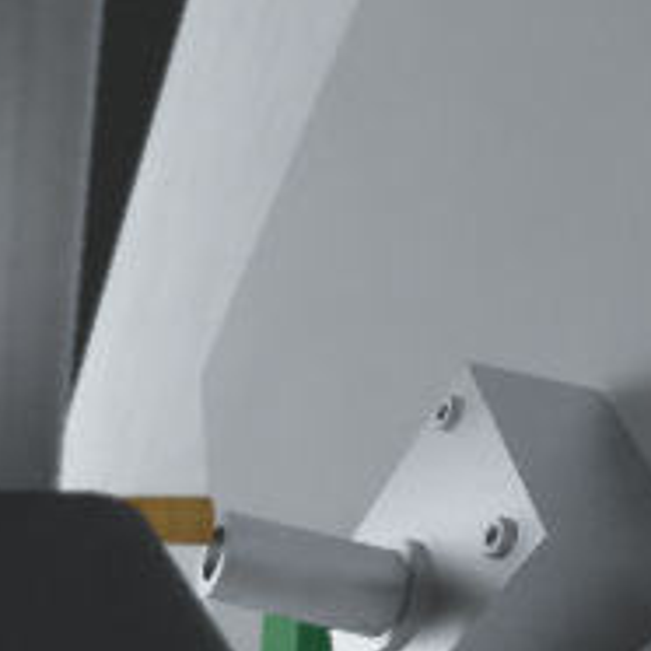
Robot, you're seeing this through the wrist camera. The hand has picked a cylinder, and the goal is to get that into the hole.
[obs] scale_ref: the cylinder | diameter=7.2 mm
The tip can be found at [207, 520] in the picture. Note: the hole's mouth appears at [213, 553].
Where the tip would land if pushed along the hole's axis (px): [221, 523]
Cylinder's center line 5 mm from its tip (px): [172, 520]
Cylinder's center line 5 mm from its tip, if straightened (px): [172, 512]
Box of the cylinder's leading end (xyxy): [199, 495, 215, 545]
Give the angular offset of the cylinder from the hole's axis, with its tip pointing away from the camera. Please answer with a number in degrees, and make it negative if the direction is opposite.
5
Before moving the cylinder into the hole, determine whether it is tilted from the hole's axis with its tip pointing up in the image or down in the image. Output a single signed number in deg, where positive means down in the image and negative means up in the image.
-13
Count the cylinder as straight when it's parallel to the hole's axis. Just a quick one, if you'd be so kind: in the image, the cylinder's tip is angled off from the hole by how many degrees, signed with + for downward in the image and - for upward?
-13°
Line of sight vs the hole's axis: 76°
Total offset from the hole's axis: 4 mm
